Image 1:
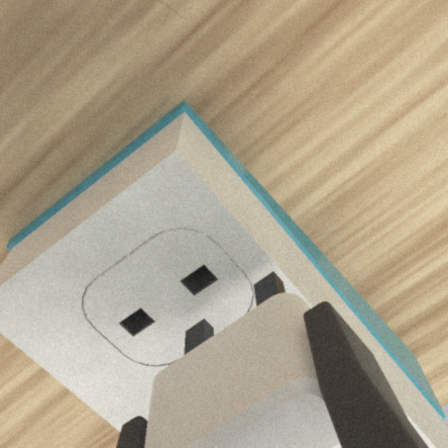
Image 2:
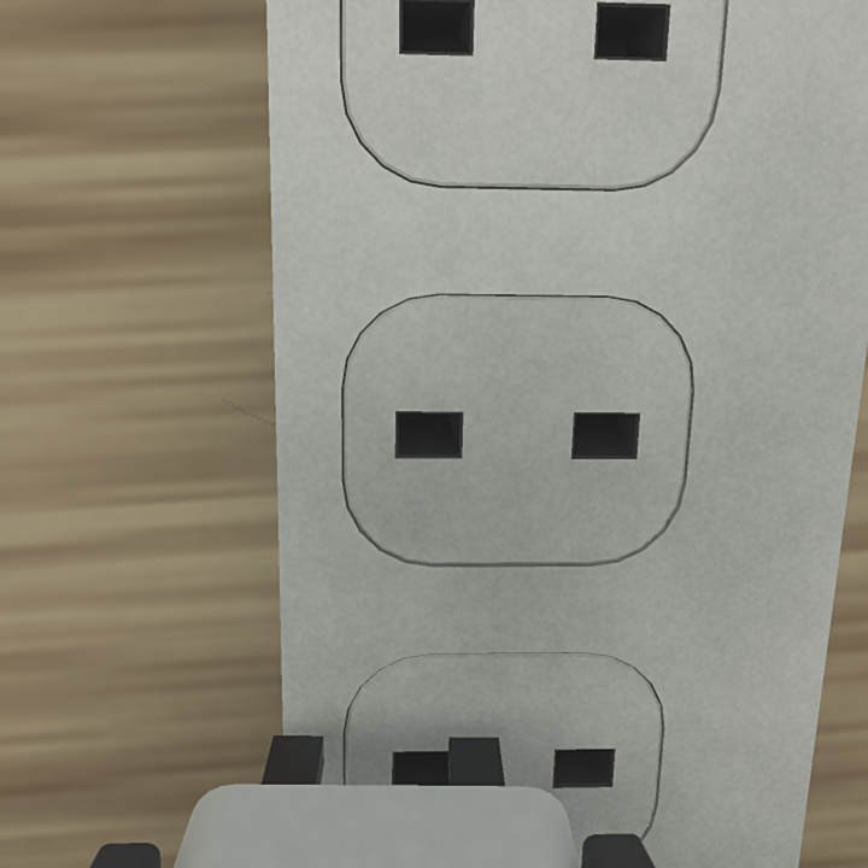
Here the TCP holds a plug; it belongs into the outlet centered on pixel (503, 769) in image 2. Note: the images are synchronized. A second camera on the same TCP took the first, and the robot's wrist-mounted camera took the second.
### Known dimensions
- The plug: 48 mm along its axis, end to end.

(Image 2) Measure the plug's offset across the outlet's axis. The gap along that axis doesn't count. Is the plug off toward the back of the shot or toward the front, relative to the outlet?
Toward the front

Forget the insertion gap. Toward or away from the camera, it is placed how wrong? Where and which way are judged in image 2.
Too much toward the camera

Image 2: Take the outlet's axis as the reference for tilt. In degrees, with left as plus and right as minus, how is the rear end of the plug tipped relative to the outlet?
+2°

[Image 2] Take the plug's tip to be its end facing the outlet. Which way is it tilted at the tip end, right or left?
right

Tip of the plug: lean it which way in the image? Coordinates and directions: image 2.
Left

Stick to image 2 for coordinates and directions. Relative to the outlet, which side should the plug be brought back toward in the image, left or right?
Right
